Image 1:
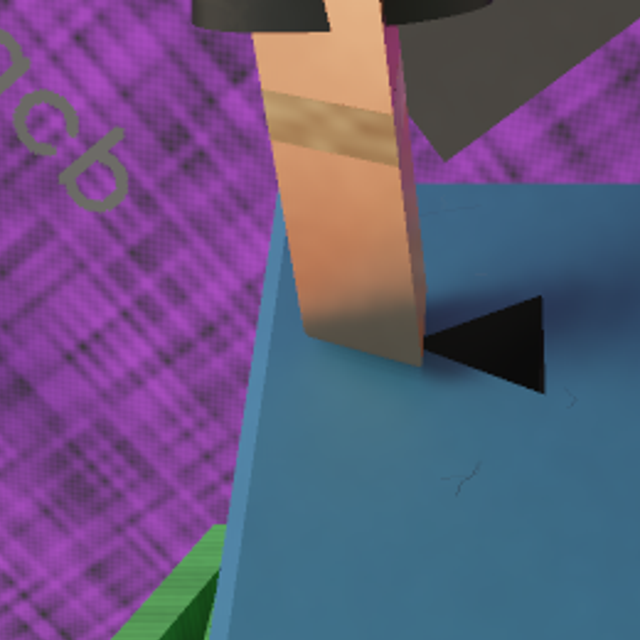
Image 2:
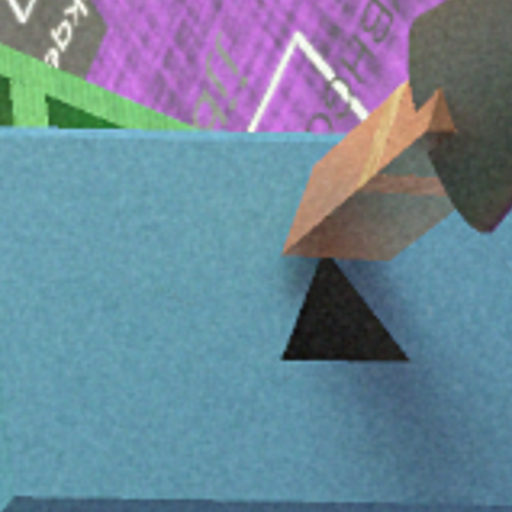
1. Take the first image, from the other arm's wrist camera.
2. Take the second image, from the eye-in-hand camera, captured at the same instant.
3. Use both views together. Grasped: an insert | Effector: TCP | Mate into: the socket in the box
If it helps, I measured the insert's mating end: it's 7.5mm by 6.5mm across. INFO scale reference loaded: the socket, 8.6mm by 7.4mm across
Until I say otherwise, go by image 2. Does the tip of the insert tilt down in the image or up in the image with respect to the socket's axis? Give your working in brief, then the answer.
Tip at (325, 228)
20 mm back along its center line: (475, 101)
If it were straight, that would be at (448, 123)
The difference has a component of 23.8 px up in the image
At about 16.95 px/mm, that's 23.8 / 16.95 = 1.4 mm
Its rear end leans asin(1.4 / 20) = 4° that way, so its tip points down in the image
Final answer: Down
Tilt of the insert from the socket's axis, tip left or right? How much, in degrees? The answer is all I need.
6° left
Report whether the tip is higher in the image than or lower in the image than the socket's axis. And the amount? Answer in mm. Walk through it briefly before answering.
Tip at (325, 228), socket at (338, 322)
Gap along the axis ≈ 0.7 mm
Pushed straight in, it lands at (322, 231)
Its miss has a component of 93.1 px up in the image
Scale that way ≈ 15.37 px/mm
Offset = 93.1 / 15.37 = 6.1 mm
Final answer: 6.1 mm higher
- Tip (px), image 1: (385, 332)
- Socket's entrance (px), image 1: (498, 343)
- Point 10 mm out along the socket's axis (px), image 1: (499, 182)
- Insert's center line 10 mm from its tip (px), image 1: (361, 159)
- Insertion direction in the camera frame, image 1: [0.00, 0.66, 0.75]
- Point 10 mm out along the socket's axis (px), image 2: (398, 280)
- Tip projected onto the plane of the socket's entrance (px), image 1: (385, 342)
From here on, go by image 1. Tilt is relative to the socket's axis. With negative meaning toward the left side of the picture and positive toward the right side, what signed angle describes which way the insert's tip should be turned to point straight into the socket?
-4°
